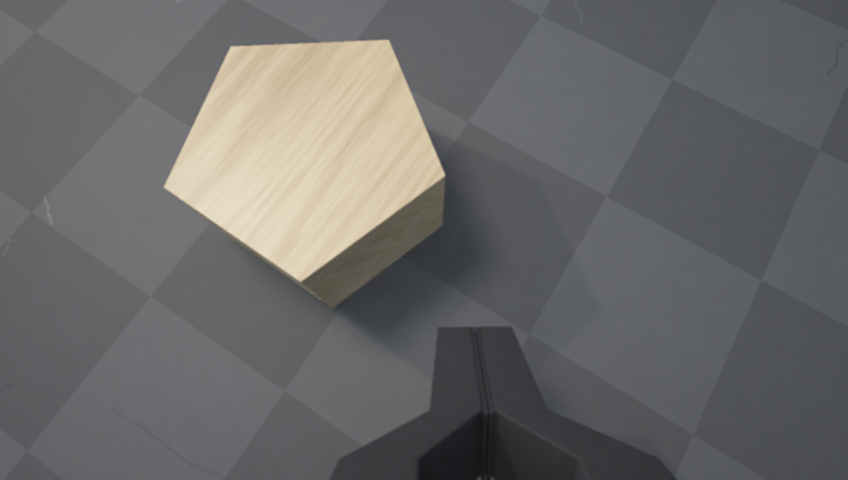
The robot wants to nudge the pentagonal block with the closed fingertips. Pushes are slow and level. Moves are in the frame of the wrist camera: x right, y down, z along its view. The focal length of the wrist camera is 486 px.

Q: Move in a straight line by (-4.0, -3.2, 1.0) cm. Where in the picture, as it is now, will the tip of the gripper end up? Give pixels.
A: (317, 224)

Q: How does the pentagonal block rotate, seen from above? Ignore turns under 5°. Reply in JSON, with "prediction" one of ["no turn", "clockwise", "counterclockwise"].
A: {"prediction": "clockwise"}

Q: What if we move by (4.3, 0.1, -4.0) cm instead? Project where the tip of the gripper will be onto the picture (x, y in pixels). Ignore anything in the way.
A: (782, 422)

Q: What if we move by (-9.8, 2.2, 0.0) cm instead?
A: (62, 448)
